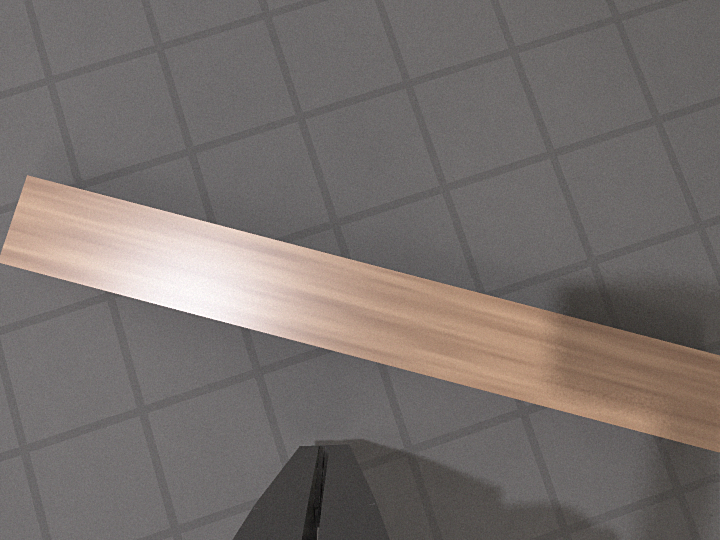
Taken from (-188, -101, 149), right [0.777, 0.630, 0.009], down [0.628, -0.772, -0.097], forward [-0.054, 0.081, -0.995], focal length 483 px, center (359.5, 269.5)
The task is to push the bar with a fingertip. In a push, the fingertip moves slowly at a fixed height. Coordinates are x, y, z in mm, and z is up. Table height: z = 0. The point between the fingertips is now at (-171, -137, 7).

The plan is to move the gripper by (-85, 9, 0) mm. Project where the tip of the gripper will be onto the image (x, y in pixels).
(122, 244)

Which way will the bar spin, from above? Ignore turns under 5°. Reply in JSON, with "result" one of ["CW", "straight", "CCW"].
{"result": "CW"}

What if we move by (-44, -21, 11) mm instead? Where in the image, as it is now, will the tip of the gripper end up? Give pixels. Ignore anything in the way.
(142, 423)
